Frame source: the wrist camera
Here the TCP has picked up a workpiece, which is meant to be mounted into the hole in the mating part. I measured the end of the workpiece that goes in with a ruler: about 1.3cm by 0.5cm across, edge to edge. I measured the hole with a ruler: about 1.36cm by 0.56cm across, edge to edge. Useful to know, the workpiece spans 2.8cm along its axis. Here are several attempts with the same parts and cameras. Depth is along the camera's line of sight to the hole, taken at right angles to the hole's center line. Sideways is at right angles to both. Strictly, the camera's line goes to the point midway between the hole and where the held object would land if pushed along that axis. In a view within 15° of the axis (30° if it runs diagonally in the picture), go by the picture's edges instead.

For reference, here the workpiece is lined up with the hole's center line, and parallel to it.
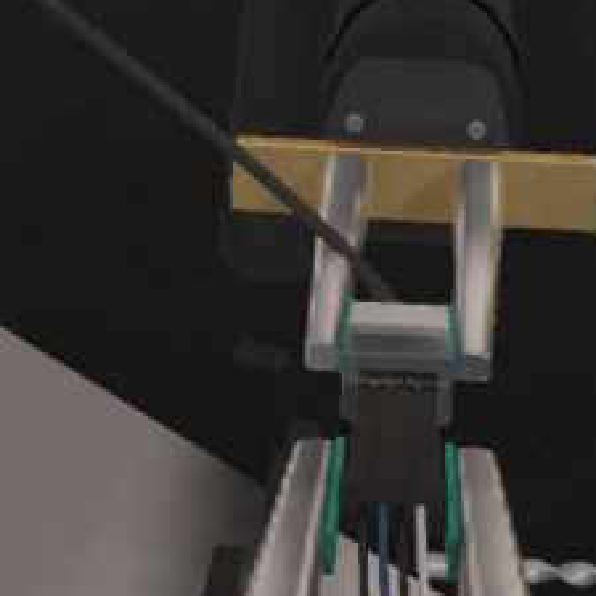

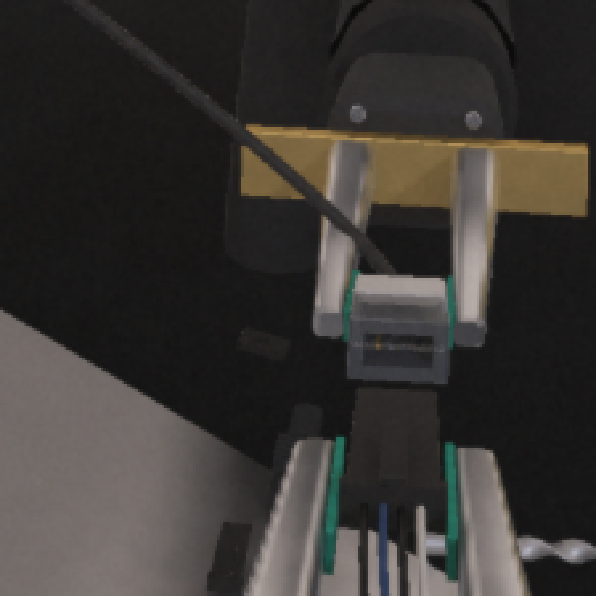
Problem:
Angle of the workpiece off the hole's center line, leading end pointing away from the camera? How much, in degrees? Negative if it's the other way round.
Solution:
0
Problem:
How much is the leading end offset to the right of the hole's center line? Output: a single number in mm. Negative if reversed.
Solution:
0
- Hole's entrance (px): (398, 350)

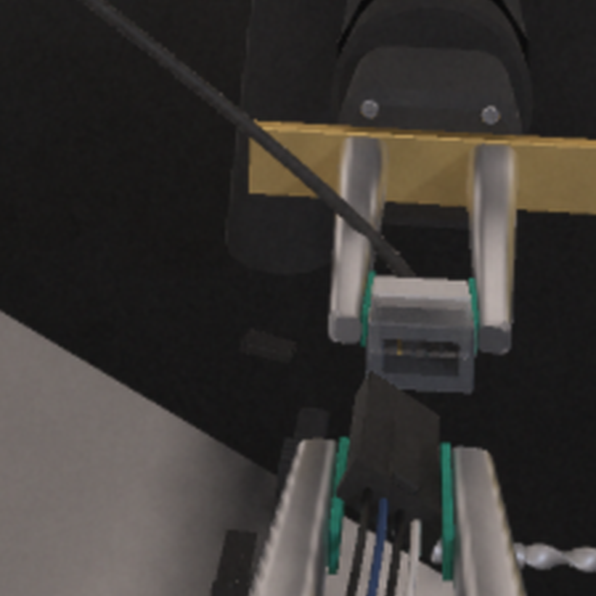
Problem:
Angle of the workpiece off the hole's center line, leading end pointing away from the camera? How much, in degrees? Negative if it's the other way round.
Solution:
0
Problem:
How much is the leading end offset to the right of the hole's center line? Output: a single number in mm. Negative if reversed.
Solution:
-4
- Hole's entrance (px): (420, 357)

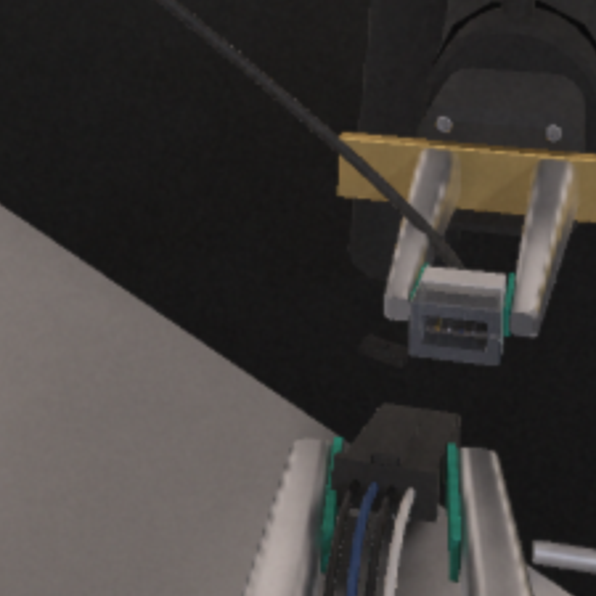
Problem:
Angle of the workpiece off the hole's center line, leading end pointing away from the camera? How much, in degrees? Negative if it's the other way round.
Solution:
8
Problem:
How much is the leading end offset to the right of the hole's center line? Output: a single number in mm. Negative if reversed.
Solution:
-1
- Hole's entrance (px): (454, 333)

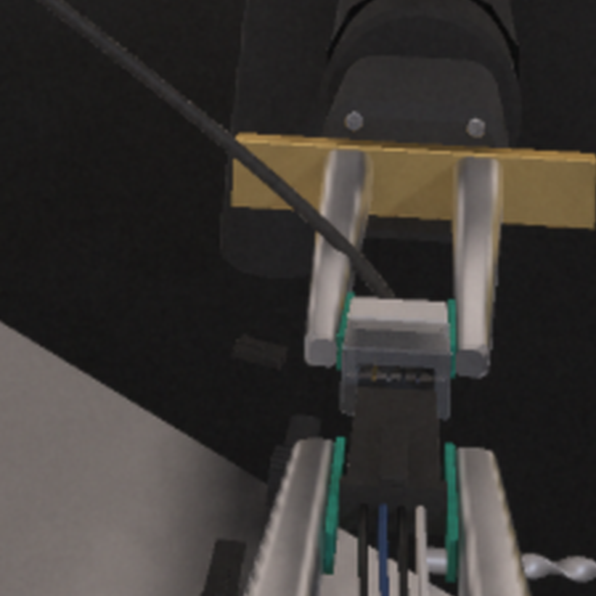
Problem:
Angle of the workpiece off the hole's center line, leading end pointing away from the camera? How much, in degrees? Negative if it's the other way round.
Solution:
0
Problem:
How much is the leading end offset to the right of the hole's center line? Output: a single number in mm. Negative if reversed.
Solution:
0
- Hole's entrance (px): (395, 383)

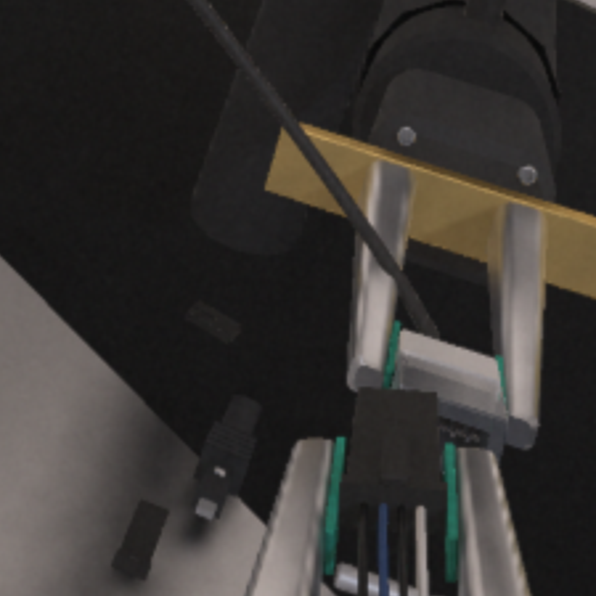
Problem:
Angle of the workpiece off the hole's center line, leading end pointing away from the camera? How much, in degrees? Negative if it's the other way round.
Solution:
0
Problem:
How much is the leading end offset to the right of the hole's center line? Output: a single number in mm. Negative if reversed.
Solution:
-8
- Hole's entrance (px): (445, 437)

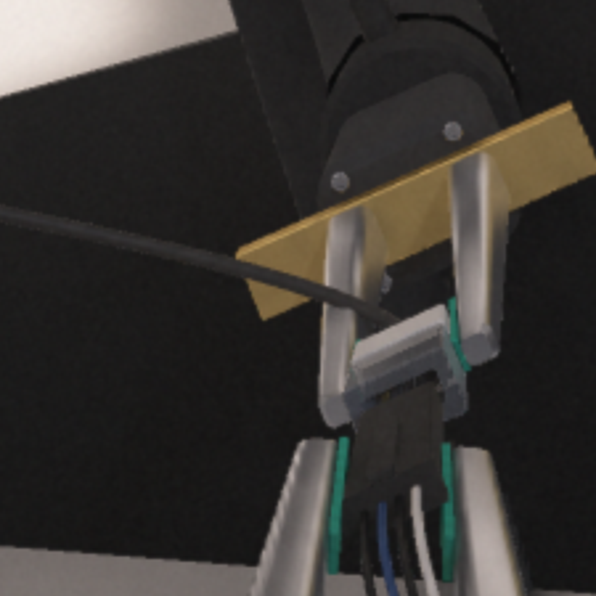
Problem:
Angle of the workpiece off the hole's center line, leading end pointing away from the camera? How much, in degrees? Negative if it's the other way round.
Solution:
0
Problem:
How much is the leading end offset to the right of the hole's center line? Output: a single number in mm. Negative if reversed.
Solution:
0
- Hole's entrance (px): (404, 402)

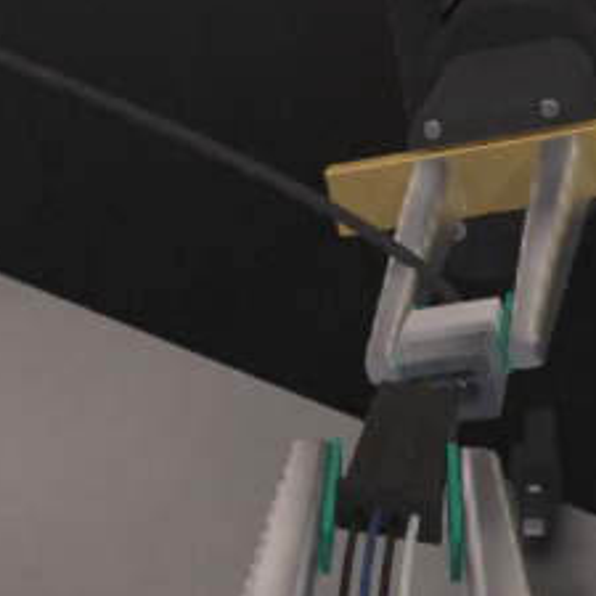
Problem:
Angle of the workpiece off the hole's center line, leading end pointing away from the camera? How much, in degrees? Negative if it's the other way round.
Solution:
-1
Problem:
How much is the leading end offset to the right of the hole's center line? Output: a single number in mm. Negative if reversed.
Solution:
-3
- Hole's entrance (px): (440, 390)
